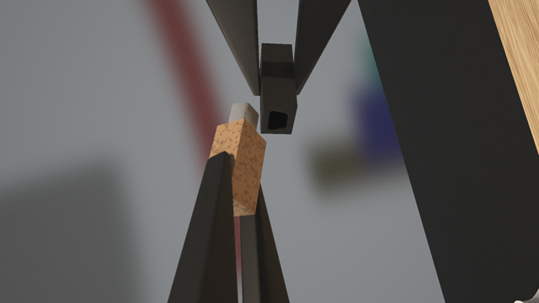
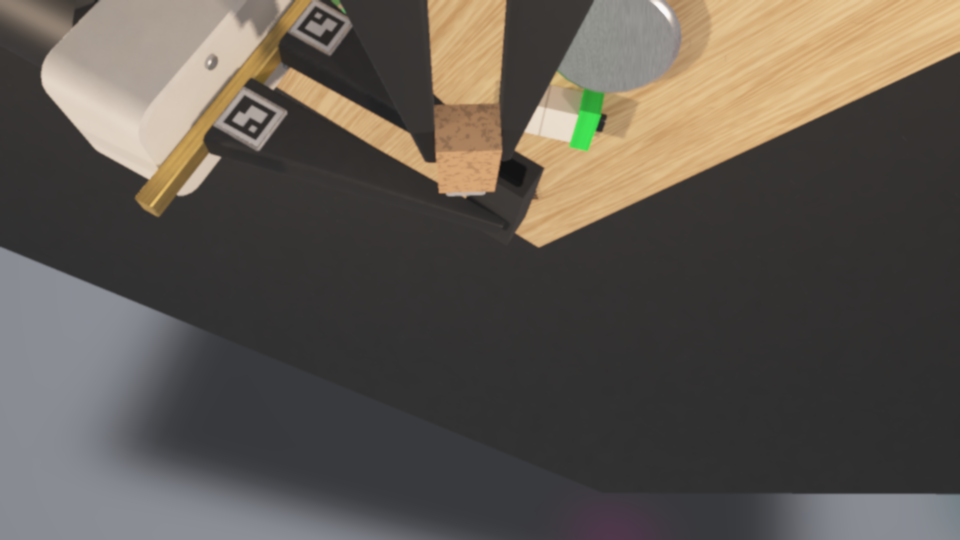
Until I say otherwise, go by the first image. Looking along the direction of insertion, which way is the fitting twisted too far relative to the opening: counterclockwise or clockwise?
counterclockwise

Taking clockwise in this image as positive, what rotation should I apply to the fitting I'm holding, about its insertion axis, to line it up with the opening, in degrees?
+35°

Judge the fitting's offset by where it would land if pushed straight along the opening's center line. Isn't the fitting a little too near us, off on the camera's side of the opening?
Yes

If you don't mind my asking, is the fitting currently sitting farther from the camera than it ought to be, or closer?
closer

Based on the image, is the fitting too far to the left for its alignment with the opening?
Yes

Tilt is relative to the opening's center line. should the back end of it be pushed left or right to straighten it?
right

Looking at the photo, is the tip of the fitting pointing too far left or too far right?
It's pointing too far right.

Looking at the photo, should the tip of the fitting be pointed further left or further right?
It should be pointed further left.
